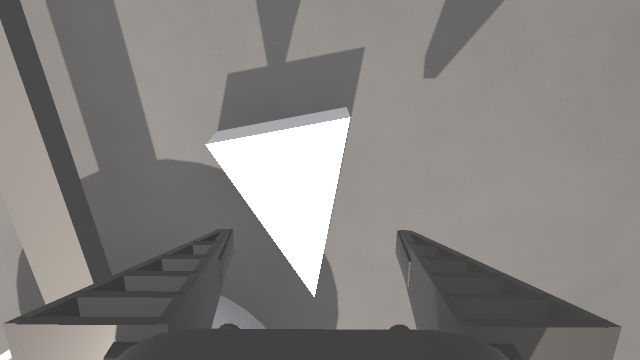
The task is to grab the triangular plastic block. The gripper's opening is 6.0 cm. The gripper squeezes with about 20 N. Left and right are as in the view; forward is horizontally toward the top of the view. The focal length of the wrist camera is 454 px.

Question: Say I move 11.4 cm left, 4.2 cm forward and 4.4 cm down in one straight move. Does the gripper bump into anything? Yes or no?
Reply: Yes

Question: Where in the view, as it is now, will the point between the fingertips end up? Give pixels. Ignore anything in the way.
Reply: [49, 107]
